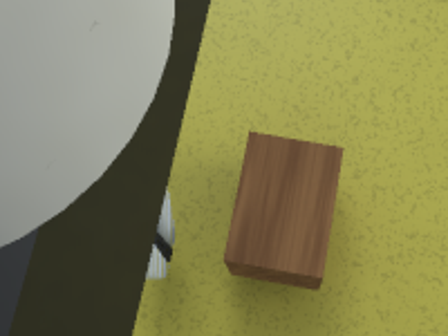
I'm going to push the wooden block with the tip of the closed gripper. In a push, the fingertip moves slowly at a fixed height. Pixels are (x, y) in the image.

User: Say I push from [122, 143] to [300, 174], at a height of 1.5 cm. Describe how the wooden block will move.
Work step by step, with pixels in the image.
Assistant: In the image, it goes mostly right.
The center of mass is at [285, 213].
The push's line passes above the center of mass.
Pushing right, above the center of mass, turns it clockwise.
Answer: It slides, and turns clockwise by about 35° (seen from above).
